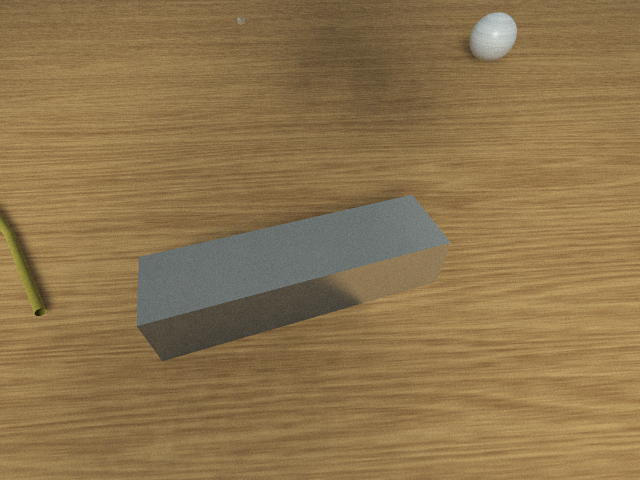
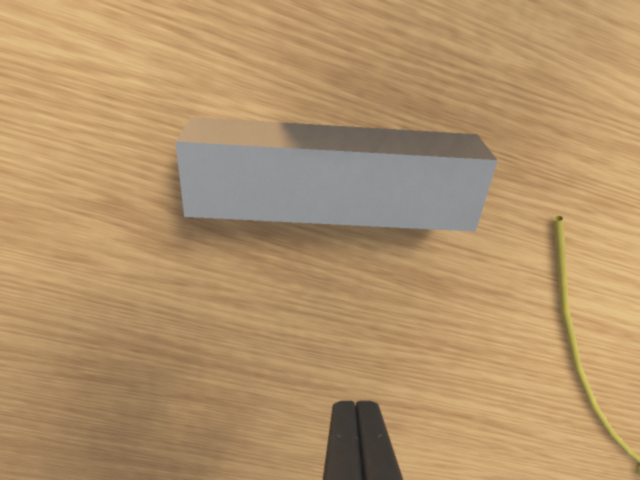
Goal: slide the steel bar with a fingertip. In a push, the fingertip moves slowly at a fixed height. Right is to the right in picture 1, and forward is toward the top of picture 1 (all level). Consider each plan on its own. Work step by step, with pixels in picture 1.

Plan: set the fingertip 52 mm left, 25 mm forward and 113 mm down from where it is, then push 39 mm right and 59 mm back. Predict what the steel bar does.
Center of mass: (298, 270)
Path: (191, 221) to (249, 318)
Looking along the push, its line passes 30 mm right of the center of mass.
Pushing on the right turns it counterclockwise.
Answer: It slides, and turns counterclockwise by about 30° (seen from above).

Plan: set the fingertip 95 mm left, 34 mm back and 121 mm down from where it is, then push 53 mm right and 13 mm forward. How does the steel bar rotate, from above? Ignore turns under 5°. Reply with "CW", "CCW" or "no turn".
Center of mass: (298, 270)
Path: (63, 329) to (192, 303)
The line of the push goes through the center of mass.
That leaves almost no lever to turn it.
Answer: no turn

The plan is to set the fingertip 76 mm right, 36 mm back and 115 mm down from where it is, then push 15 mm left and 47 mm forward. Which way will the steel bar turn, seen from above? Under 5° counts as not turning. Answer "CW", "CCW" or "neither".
Center of mass: (298, 270)
Path: (466, 324) to (409, 242)
Looking along the push, its line passes 58 mm right of the center of mass.
Pushing on the right turns it counterclockwise.
Answer: CCW

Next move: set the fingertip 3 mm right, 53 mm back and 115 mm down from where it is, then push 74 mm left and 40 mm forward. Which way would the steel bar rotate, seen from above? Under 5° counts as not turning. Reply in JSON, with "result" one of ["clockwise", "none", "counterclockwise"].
Center of mass: (298, 270)
Path: (287, 366) to (132, 282)
Looking along the push, its line passes 39 mm left of the center of mass.
Pushing on the left turns it clockwise.
Answer: {"result": "clockwise"}

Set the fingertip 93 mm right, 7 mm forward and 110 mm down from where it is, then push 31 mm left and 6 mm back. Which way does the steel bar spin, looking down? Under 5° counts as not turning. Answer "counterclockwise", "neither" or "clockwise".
Center of mass: (298, 270)
Path: (479, 239) to (418, 249)
The line of the push goes through the center of mass.
That leaves almost no lever to turn it.
Answer: neither
